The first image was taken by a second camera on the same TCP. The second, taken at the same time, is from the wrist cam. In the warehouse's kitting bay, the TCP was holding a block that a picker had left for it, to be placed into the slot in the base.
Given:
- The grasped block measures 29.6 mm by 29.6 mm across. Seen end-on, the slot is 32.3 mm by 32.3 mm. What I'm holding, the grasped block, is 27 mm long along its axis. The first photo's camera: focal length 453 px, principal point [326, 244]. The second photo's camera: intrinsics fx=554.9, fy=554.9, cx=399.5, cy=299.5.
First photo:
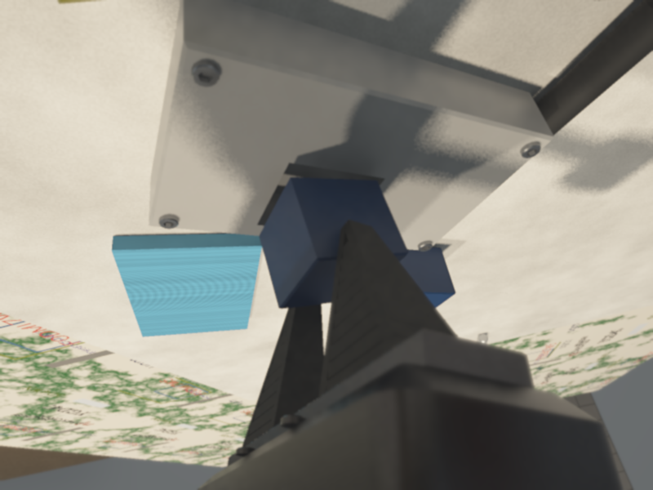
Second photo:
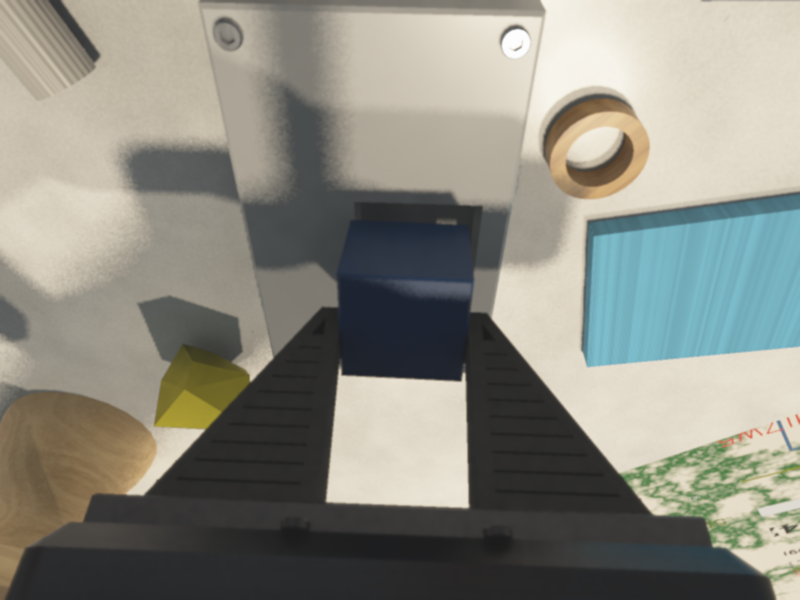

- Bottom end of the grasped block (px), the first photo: [316, 207]
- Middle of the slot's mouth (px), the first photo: [318, 202]
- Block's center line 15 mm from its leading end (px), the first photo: [330, 247]
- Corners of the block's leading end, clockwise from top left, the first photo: [290, 177], [374, 180], [335, 230], [260, 233]
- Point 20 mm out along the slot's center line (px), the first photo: [328, 255]
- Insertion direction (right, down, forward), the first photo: [-0.16, -0.85, 0.50]
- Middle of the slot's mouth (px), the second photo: [416, 254]
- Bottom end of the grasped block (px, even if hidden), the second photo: [407, 271]
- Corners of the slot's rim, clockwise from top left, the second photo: [354, 201], [483, 205], [470, 300], [358, 297]
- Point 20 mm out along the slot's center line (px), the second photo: [415, 305]
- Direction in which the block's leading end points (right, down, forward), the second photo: [0.05, -0.56, 0.82]
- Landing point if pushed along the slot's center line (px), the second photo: [407, 261]
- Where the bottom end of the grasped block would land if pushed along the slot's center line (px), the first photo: [314, 197]

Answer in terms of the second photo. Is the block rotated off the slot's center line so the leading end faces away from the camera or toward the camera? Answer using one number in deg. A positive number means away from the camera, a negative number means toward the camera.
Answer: 8.3

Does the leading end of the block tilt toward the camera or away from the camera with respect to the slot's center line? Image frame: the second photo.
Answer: Away

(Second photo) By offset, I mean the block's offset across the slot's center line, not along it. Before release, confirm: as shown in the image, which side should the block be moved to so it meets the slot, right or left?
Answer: Right

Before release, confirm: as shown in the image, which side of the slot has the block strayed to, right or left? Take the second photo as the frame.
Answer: Left

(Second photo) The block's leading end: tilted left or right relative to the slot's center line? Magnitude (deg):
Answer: 0.9° right

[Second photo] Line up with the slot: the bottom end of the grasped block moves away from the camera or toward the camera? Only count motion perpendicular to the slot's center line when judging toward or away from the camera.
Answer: Toward

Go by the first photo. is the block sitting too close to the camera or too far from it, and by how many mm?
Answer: too close to the camera, 3.3 mm

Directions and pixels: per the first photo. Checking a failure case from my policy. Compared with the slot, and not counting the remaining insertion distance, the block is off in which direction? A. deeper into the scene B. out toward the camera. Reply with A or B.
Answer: B

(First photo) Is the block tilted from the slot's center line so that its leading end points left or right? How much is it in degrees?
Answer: 7.7° left

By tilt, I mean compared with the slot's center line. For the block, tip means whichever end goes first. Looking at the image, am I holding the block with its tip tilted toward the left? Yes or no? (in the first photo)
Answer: Yes
